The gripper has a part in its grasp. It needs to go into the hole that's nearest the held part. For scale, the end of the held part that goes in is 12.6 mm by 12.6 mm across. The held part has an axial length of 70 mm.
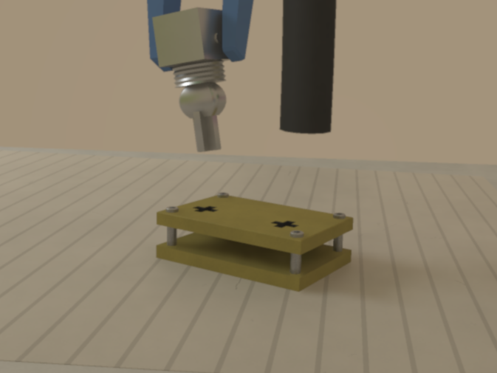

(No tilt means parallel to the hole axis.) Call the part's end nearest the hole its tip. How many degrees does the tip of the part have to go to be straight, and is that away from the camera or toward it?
7.3°, away from the camera

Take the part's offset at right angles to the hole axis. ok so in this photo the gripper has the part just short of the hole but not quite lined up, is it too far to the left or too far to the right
too far to the right

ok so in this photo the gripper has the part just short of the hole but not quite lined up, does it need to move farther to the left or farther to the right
farther to the left

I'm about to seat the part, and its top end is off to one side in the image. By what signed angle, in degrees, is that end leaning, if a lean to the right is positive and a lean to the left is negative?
-8.8°

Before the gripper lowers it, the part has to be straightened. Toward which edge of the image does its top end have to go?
Right

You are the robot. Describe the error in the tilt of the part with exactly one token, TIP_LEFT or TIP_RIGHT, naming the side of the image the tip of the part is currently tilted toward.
TIP_RIGHT
